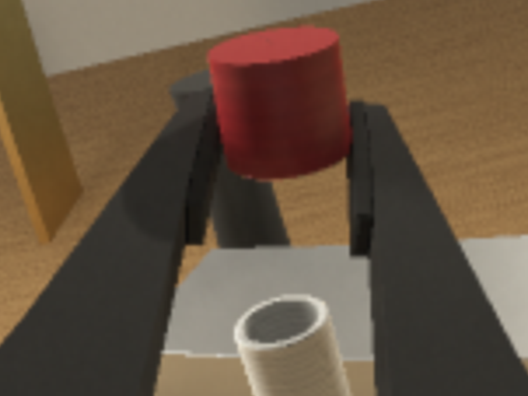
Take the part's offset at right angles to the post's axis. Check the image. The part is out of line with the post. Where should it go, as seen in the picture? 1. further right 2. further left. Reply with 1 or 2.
2

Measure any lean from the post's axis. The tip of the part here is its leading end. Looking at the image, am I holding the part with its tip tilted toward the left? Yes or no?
Yes

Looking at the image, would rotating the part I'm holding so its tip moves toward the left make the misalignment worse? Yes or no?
Yes

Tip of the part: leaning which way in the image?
Left

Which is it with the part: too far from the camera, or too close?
Too far from the camera, 12.7 mm.

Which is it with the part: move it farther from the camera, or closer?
Move it closer to the camera, 12.7 mm.
